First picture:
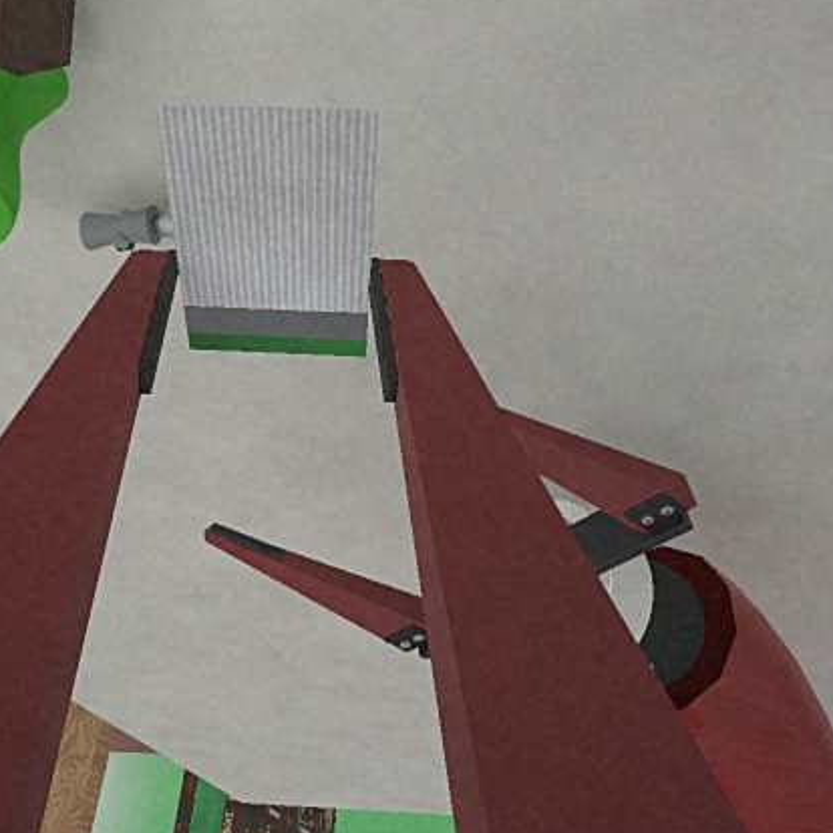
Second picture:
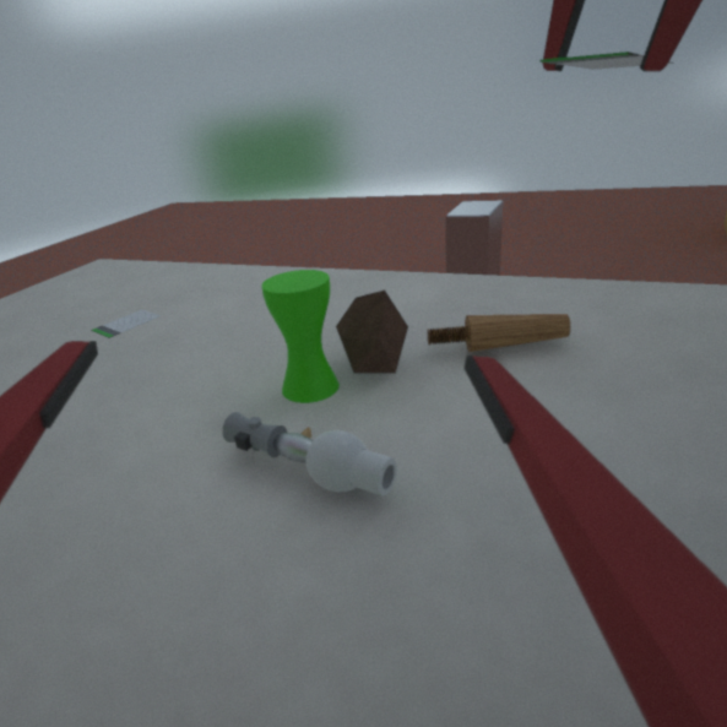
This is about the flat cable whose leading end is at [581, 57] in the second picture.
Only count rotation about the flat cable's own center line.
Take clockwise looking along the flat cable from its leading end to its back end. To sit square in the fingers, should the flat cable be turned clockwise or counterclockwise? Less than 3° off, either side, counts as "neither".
clockwise

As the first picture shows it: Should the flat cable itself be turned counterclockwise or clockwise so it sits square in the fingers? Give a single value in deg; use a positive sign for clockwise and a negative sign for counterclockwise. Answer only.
-4.1

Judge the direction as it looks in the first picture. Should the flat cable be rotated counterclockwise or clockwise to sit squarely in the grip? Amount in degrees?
counterclockwise, 4.1°
